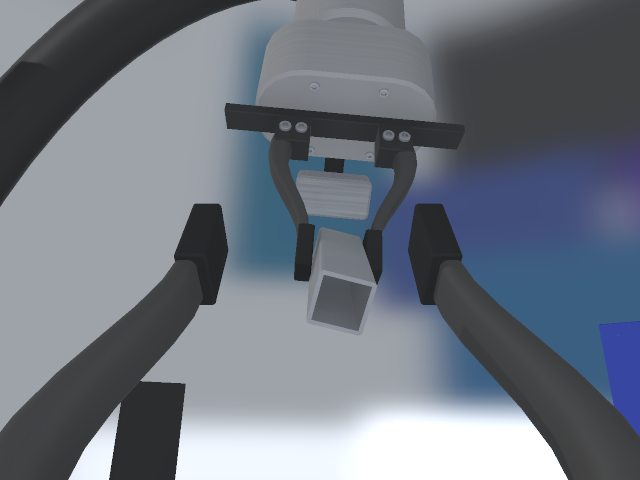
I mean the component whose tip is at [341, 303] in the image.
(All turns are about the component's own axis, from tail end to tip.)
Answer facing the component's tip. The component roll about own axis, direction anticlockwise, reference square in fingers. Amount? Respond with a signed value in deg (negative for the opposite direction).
-10
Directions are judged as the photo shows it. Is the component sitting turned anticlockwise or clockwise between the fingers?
clockwise
